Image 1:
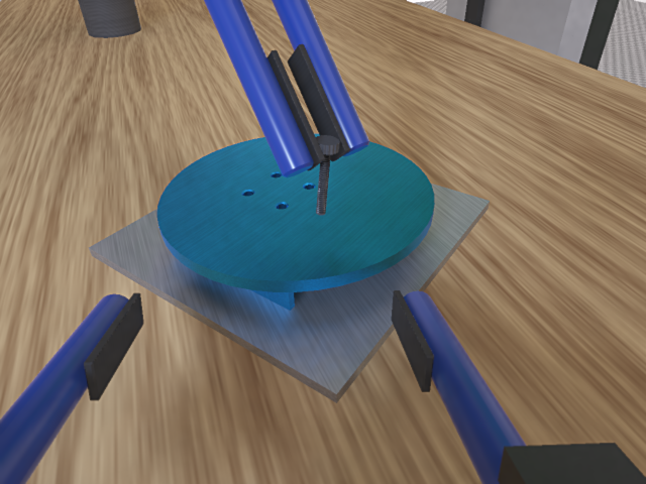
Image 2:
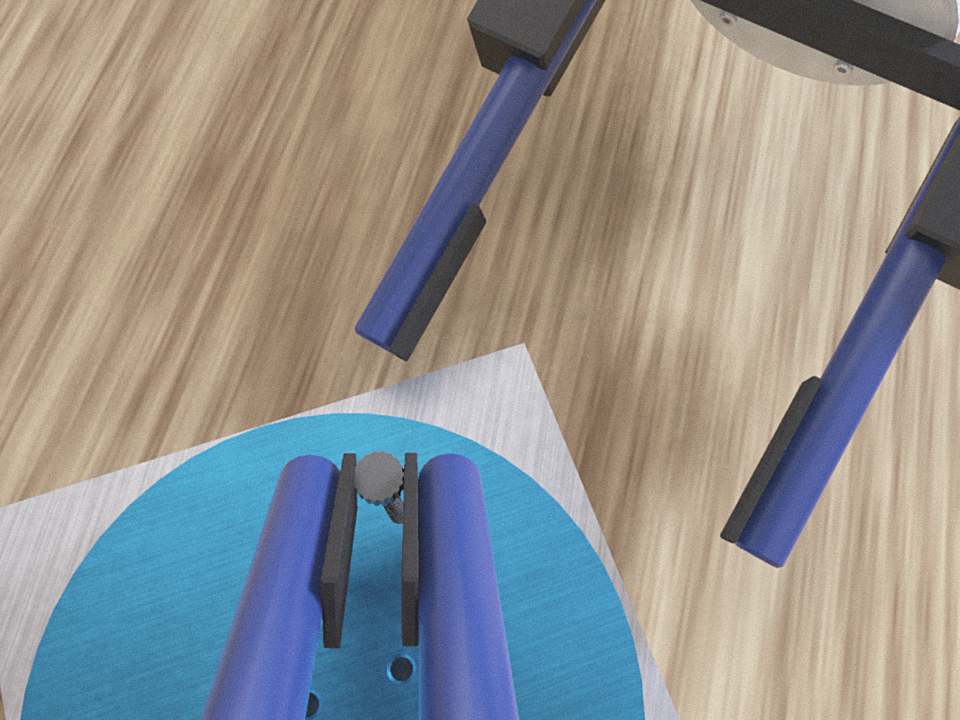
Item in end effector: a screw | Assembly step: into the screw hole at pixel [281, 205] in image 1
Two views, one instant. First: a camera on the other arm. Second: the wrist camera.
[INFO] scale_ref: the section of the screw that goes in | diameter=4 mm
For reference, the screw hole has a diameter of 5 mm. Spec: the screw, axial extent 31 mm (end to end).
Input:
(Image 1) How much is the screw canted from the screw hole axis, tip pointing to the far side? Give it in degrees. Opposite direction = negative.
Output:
-2

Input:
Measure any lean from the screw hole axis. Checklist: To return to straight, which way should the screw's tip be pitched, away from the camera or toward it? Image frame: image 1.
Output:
The tip should be pitched 2° away from the camera.

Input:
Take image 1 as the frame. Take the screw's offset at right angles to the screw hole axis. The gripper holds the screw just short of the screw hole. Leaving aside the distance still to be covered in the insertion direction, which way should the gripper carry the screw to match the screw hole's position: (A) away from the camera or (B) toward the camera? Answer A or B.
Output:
A

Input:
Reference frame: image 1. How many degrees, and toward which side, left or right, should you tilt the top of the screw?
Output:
6 degrees, left

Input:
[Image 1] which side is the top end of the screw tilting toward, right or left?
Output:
right
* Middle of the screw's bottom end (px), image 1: (320, 213)
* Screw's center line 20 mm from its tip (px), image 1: (324, 167)
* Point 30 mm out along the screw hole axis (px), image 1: (275, 145)
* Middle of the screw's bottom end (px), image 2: (399, 515)
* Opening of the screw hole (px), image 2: (401, 668)
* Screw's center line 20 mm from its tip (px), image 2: (386, 491)
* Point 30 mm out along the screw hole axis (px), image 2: (398, 661)
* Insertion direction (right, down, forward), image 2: [-0.07, 0.37, 0.93]
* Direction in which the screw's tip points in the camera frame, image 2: [0.04, 0.40, 0.92]
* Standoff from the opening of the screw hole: 12 mm
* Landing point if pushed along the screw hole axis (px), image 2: (400, 526)
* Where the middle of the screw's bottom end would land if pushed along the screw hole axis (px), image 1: (321, 236)

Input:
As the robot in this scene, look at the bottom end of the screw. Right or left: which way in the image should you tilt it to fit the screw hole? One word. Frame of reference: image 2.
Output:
left

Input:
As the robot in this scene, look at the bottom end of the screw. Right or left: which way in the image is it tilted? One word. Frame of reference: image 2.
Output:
right
